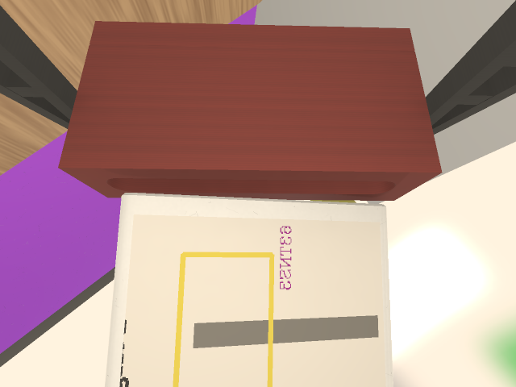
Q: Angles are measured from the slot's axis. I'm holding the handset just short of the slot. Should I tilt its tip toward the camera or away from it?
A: Away from the camera.
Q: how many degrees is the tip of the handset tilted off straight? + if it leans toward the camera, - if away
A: +11°
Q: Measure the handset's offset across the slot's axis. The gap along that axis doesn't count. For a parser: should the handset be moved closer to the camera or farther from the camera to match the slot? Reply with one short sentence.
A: It should be moved closer to the camera.
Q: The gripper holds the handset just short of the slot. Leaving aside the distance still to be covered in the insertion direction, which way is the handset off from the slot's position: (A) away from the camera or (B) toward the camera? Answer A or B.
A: A
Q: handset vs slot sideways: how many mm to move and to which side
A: 3.2 mm, left
